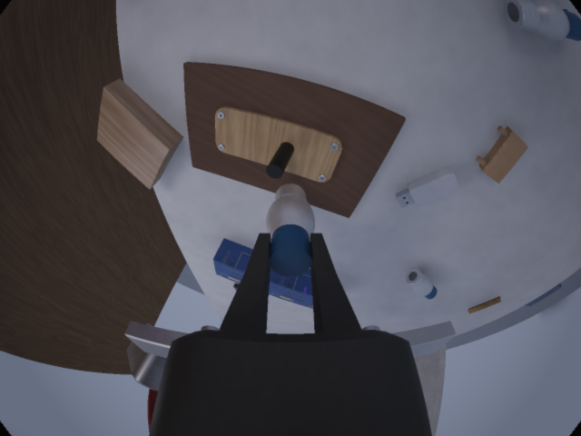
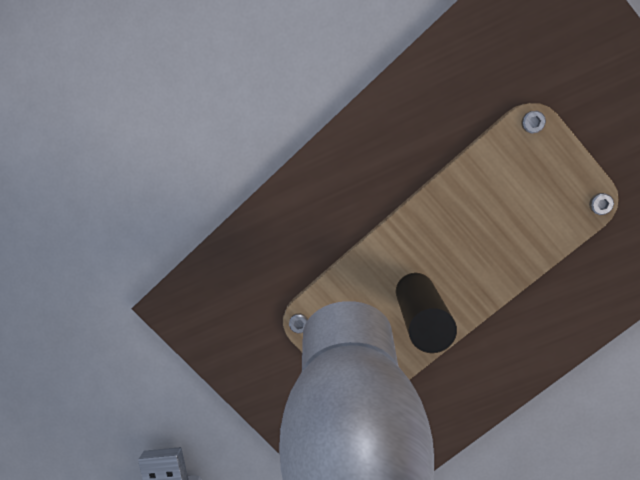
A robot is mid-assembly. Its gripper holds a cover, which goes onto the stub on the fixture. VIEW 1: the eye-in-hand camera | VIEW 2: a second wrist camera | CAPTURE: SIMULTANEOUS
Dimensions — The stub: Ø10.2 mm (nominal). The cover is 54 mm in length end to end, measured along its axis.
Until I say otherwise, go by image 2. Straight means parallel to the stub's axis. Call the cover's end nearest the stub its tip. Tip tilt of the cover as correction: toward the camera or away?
As correction, the tip should be tilted 20° away from the camera.
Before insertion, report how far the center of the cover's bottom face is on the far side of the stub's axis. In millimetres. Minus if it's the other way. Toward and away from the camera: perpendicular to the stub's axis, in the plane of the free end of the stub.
-4.6
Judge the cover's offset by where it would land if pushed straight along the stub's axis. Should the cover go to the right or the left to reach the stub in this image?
The right
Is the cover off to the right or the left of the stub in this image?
The left
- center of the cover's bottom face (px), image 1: (290, 197)
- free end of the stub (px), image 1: (274, 171)
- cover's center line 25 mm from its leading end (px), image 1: (290, 221)
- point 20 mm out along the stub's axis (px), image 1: (262, 194)
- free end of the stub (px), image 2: (432, 331)
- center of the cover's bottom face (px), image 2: (347, 334)
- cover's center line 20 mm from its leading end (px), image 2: (353, 415)
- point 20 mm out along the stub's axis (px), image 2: (453, 376)
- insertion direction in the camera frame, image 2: [0.05, -0.21, 0.98]
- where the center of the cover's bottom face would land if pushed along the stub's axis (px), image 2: (347, 328)
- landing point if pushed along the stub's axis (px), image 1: (291, 193)
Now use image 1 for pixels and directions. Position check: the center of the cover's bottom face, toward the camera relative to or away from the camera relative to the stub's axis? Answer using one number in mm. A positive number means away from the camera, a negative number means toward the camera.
10.3
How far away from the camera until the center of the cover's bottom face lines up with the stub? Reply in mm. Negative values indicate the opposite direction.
-10.3
